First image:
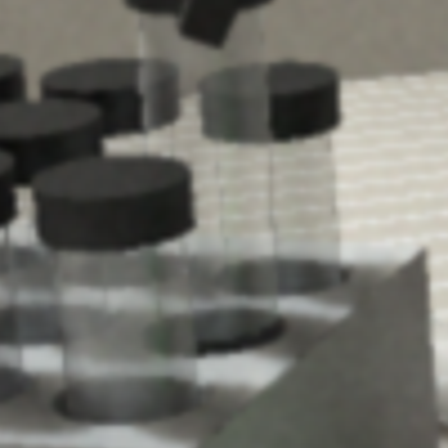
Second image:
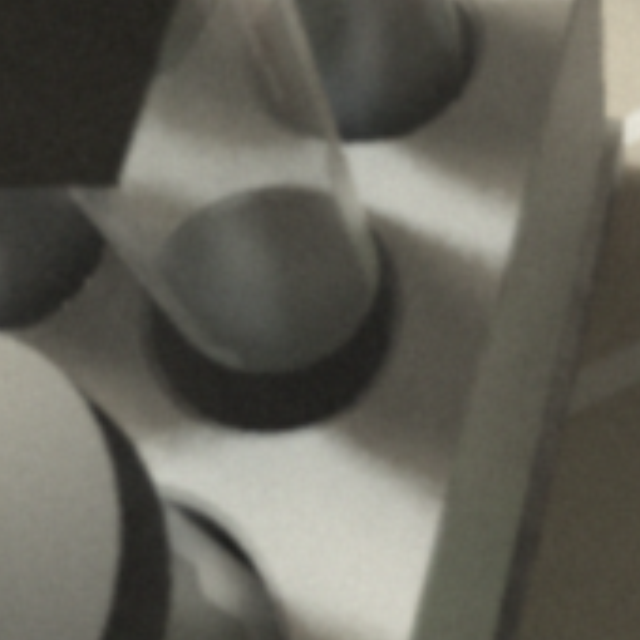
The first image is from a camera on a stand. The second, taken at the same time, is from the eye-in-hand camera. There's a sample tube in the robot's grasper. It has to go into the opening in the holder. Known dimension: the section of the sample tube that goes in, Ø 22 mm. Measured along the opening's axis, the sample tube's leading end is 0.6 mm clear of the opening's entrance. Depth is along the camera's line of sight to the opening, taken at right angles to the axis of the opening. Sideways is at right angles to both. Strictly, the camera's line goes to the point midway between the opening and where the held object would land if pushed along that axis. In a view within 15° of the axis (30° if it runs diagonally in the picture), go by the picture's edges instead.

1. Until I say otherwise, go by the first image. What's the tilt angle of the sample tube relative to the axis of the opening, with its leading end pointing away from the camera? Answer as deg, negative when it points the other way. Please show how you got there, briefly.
If it were straight, the sample tube would be seen about 71° from end-on
It's seen about 69° from end-on
Its rear end leans 71 - 69 = 2° towards the camera, so its leading end points away from the camera
Final answer: 2

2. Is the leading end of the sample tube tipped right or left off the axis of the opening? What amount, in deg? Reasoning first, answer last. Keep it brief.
Leading end at [218, 321]
30 mm back along its center line: [209, 163]
If it were straight, that would be at [204, 162]
The difference has a component of 5.1 px right
At about 5.67 px/mm, that's 5.1 / 5.67 = 0.9 mm
Its rear end leans asin(0.9 / 30) = 2° that way, so its leading end points left
Final answer: 2° left

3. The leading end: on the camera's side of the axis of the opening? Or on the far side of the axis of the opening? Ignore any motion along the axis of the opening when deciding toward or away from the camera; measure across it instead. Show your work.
The first image: leading end at [218, 321], opening at [213, 331]
The second image: leading end at [268, 269], opening at [263, 304]
Let g be the gap along the axis, d the offset away from the first image's camera, and s the offset to the right in the first image
s ≈ 1.0 mm
In the first image it looks 1.7 mm out along the axis: 0.95 g + 0.32 d = 1.7
In the second image it looks 2.7 mm out along the axis: 0.45 g + 0.81 d - 0.37 s = 2.7
Solving: g = 0.6 mm, d = 3.4 mm
Final answer: far side

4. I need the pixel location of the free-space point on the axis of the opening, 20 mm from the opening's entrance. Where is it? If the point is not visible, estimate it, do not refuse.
[203, 225]

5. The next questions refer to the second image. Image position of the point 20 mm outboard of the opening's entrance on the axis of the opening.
[204, 211]

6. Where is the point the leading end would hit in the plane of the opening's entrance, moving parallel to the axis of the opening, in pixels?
[269, 272]

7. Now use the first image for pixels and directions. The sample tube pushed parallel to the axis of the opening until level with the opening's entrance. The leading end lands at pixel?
[218, 325]

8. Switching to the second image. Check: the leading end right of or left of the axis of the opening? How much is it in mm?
2.3 mm right
